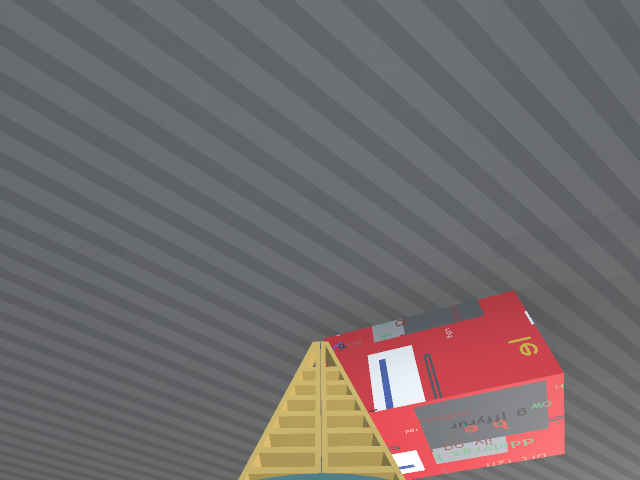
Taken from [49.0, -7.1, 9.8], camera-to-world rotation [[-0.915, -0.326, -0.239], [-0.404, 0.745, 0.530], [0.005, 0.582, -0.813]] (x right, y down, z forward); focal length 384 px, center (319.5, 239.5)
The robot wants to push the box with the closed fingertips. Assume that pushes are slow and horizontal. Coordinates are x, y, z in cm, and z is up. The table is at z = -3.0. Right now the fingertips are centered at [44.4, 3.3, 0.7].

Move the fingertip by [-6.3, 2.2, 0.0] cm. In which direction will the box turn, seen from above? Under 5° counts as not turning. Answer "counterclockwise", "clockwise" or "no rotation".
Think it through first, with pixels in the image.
The push goes from [320, 349] to [432, 416].
In the image, it goes mostly right.
The center of mass is at [437, 393]. Projected to the push's height, it's at [446, 425].
The push's line passes through the center of mass.
Pushing right, through the center of mass, slides it with almost no turn.
Answer: no rotation

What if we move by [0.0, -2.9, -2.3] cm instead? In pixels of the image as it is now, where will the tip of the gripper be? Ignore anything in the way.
[351, 251]

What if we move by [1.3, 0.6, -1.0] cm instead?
[282, 327]
